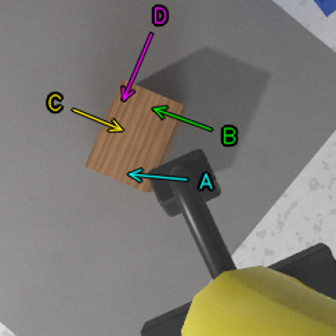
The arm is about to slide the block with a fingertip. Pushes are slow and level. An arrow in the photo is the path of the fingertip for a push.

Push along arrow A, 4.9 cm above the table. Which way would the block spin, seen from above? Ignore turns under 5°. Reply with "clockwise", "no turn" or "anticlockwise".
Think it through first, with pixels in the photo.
The push goes from (186, 179) to (129, 174).
In the photo, it goes mostly left.
The center of mass is at (137, 137).
The push's line passes below the center of mass.
Pushing left, below the center of mass, turns it clockwise.
Answer: clockwise
